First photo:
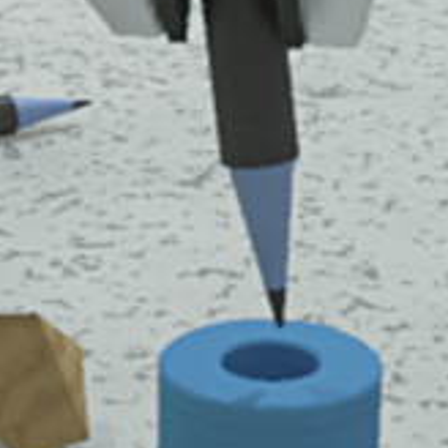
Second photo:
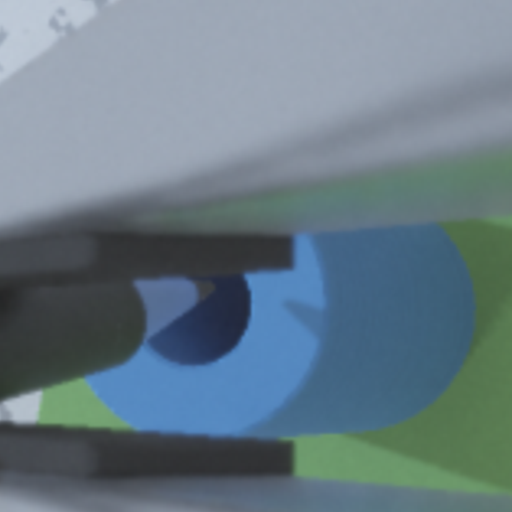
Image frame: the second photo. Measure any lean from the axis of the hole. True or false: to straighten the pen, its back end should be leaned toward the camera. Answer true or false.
true
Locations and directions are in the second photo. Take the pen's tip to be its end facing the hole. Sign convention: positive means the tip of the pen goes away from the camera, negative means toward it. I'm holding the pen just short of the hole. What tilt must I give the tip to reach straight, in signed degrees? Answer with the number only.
4
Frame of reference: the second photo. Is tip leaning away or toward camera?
toward
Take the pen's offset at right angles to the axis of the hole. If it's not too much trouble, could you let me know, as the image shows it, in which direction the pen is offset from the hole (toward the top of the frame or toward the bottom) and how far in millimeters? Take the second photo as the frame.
Toward the top of the frame, 2 mm
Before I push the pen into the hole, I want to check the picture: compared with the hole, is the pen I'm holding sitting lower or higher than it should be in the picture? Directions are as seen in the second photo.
higher
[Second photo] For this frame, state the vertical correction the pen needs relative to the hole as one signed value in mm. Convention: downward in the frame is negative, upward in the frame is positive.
-2 mm
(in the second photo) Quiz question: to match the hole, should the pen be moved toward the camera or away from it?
Away from it
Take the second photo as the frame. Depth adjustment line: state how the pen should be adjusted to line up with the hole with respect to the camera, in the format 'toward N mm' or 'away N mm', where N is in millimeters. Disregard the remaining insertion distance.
away 4 mm
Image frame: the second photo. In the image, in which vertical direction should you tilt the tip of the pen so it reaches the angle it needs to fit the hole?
Down
